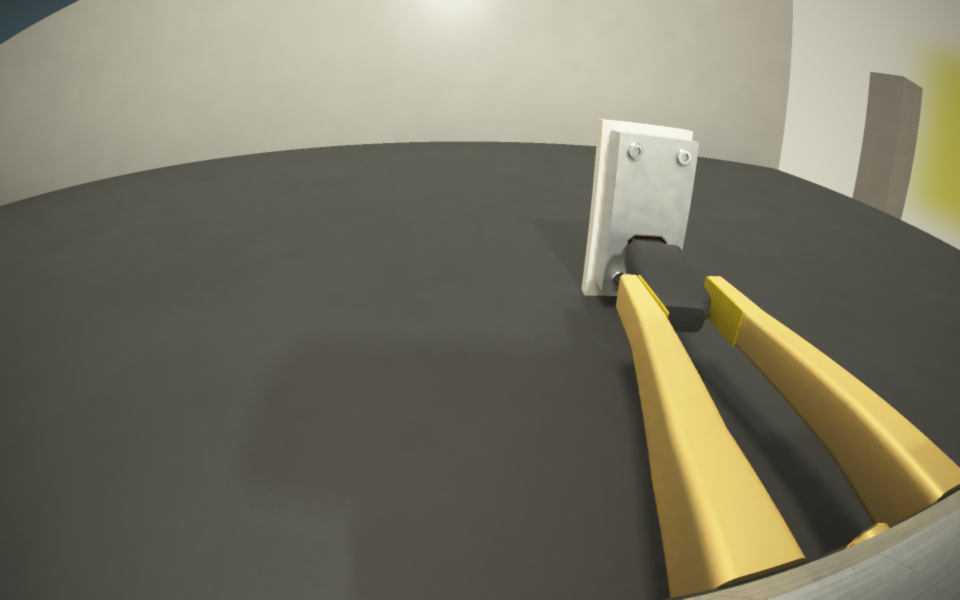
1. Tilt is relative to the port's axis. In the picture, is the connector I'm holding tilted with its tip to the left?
No

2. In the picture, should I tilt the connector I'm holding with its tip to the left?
Yes

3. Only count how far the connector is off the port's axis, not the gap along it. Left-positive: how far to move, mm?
-1 mm

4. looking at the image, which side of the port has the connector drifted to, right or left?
left

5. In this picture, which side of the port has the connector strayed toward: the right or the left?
It has strayed toward the left.

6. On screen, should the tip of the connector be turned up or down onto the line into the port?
down

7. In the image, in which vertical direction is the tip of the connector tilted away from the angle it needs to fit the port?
Up

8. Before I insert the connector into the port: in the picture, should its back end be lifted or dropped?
Lifted
